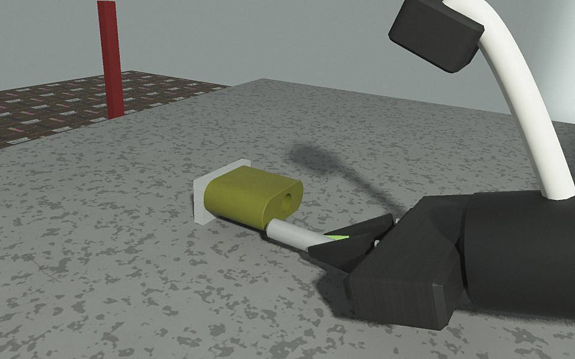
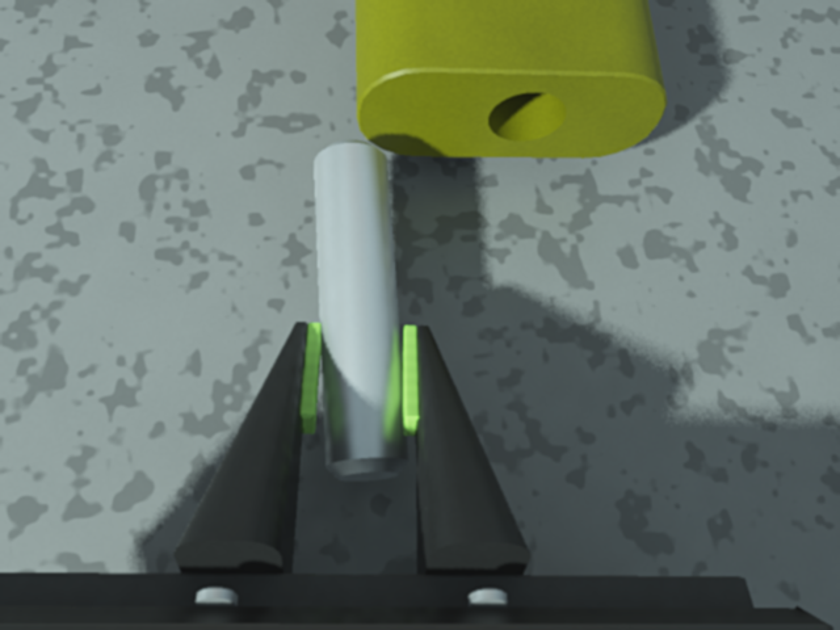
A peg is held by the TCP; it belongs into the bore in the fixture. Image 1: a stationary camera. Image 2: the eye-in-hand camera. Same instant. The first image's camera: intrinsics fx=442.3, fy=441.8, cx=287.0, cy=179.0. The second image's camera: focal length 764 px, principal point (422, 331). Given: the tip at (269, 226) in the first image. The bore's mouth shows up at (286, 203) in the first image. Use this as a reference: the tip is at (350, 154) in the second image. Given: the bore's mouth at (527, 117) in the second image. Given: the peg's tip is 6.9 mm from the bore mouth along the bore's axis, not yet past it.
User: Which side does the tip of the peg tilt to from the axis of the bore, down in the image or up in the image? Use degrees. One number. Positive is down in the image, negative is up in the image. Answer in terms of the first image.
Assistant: -1
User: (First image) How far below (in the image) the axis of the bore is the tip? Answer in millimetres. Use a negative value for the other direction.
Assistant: 20
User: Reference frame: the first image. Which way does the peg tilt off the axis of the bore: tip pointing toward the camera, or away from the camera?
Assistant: Toward
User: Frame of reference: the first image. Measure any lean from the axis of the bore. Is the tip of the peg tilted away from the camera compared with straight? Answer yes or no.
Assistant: no
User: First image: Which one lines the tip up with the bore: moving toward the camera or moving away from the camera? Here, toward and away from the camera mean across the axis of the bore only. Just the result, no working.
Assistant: Away
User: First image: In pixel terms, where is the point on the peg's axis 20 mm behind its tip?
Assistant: (295, 236)
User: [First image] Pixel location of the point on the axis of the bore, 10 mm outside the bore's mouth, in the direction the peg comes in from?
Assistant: (297, 206)
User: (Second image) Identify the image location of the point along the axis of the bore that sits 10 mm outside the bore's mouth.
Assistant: (531, 160)
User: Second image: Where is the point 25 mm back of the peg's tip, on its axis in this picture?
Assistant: (357, 273)
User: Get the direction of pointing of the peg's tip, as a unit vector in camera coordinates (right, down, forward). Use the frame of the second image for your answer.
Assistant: [-0.08, -0.95, 0.32]
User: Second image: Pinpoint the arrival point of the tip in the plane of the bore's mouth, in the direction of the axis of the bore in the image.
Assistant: (350, 124)
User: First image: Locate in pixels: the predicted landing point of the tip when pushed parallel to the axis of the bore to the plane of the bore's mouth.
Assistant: (261, 224)
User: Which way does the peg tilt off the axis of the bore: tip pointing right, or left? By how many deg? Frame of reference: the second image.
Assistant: 2° left
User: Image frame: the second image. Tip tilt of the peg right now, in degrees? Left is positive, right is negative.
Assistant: +2°
